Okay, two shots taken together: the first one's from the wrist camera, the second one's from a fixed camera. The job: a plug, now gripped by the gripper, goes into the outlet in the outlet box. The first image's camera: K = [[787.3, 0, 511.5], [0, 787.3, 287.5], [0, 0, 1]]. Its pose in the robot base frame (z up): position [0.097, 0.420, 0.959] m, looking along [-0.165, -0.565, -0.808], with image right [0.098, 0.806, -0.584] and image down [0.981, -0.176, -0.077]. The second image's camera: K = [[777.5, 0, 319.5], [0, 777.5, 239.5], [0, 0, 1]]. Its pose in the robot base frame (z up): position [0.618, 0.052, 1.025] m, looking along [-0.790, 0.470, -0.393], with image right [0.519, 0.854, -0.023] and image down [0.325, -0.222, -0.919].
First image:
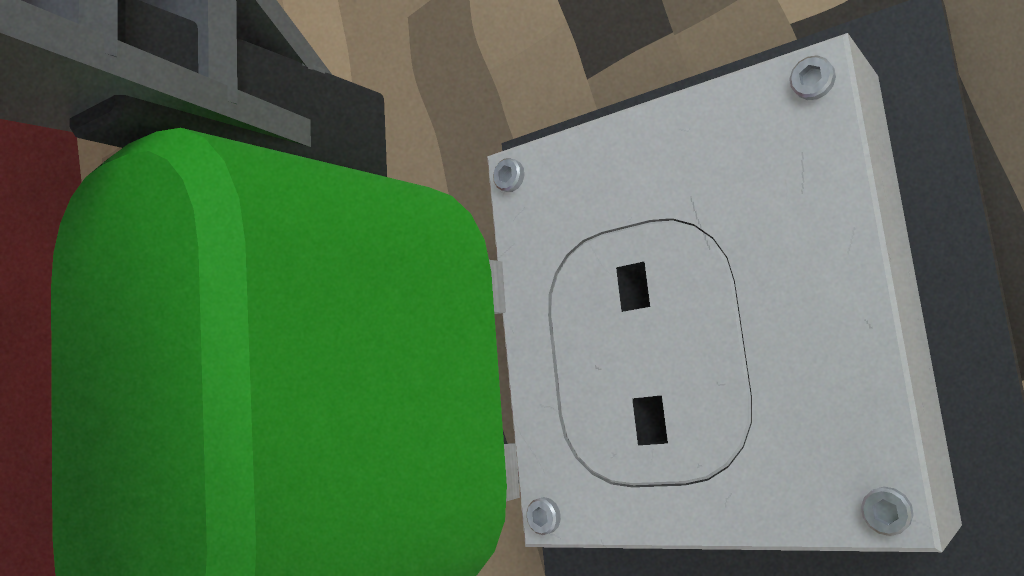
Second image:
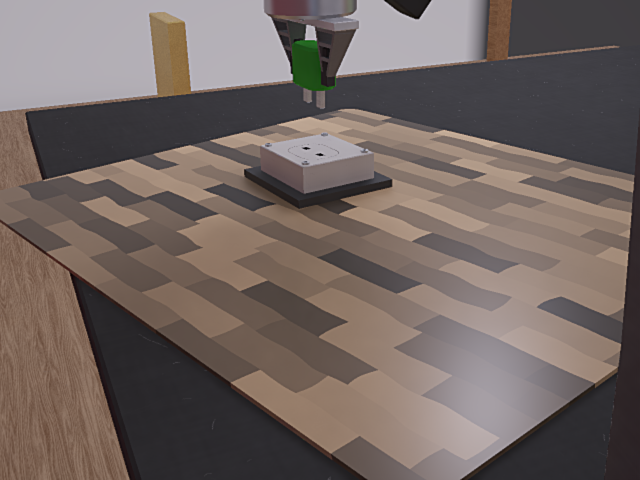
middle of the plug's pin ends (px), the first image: (499, 378)
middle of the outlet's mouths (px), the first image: (641, 352)
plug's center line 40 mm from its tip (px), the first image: (208, 397)
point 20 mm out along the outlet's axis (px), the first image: (578, 351)
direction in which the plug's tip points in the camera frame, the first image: [0.58, 0.05, 0.82]
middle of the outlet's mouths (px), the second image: (313, 151)
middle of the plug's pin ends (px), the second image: (314, 104)
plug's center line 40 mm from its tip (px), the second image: (313, 53)
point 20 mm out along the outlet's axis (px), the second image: (312, 127)
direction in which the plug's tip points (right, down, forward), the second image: [0.00, 0.91, 0.41]
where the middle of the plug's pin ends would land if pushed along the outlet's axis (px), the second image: (315, 152)
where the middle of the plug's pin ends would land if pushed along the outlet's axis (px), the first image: (644, 374)

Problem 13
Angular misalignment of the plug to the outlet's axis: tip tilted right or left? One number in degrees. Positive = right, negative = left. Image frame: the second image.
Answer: -1

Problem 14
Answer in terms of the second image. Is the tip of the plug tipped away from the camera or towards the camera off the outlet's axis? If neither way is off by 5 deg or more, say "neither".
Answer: neither

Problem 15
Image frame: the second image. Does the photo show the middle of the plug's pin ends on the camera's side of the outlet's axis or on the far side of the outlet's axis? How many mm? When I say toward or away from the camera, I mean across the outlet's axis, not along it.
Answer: camera's side, 3.0 mm

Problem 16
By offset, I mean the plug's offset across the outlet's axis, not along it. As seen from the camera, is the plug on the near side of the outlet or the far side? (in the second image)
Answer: near

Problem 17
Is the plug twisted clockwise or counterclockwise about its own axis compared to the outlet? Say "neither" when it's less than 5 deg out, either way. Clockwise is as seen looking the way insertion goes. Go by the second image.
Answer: neither
